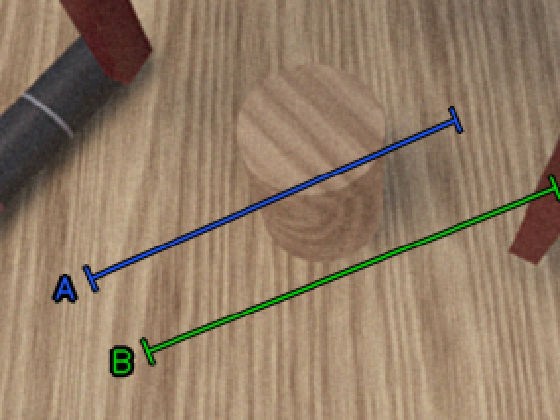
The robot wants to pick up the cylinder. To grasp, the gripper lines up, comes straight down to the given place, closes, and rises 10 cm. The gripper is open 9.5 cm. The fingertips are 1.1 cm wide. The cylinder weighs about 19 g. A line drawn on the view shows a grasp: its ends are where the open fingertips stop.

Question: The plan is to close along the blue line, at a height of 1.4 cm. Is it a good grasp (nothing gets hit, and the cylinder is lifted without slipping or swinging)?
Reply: Yes
